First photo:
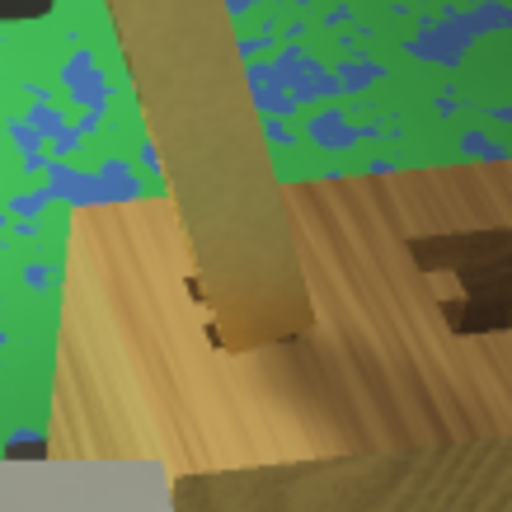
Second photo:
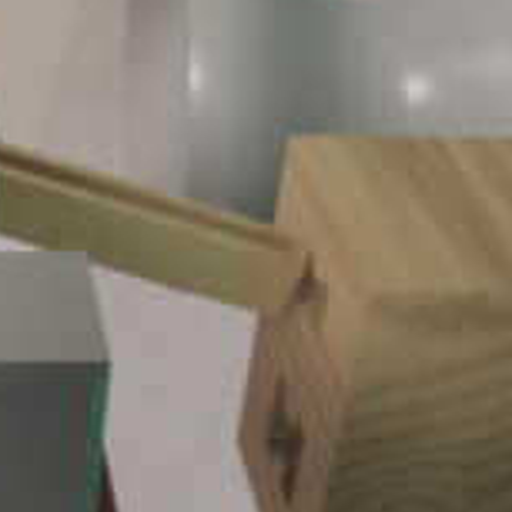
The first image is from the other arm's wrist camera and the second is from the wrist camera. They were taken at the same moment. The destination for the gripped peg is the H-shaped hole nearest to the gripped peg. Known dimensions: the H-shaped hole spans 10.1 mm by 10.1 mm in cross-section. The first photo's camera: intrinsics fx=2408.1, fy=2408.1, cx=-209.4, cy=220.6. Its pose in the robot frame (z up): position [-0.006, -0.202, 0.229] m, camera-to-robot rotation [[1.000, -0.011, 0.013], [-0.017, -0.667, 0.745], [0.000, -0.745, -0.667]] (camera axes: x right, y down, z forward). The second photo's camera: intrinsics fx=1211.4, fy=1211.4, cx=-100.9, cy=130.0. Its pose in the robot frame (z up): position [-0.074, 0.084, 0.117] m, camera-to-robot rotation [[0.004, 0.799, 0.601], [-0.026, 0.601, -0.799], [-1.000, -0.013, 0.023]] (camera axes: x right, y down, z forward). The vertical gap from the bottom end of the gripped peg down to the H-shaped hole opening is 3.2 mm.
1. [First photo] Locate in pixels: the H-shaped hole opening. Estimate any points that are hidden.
[247, 307]

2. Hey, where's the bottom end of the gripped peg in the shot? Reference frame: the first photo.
[259, 312]

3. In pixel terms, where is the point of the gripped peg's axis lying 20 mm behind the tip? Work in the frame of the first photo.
[214, 166]

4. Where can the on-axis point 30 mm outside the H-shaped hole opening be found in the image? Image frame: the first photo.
[290, 65]

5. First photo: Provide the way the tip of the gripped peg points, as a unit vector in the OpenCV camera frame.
[0.33, 0.68, 0.65]

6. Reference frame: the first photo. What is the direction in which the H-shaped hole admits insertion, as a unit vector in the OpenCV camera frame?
[0.00, 0.75, 0.67]

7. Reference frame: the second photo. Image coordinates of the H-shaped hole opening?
[313, 294]

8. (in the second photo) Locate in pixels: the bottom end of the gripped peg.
[282, 274]

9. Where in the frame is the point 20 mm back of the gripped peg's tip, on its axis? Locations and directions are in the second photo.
[148, 233]

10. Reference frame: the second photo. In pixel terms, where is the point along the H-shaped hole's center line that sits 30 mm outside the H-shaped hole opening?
[87, 291]

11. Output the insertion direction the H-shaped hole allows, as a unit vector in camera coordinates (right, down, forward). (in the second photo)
[1.00, 0.01, -0.02]

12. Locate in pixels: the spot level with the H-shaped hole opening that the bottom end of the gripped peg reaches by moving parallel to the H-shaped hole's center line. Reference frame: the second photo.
[305, 274]

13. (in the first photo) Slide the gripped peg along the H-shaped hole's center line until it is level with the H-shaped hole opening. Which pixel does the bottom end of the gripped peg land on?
[255, 335]

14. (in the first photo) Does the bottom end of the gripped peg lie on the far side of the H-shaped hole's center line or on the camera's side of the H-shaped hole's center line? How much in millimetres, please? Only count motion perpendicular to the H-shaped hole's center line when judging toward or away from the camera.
3.7 mm to the camera's side

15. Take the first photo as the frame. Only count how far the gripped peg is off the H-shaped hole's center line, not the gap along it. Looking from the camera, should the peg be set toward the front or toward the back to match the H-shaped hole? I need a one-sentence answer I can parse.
It should be set toward the back.

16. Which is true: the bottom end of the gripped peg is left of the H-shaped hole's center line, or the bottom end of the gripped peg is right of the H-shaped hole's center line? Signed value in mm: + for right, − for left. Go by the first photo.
+1.2

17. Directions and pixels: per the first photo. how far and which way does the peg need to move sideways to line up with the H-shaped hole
1.2 mm left

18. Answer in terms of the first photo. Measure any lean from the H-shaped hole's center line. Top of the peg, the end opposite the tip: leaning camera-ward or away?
Camera-ward

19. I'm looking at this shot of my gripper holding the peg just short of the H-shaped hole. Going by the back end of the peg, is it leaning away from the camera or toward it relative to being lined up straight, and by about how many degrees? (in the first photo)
Toward the camera, 7.0°
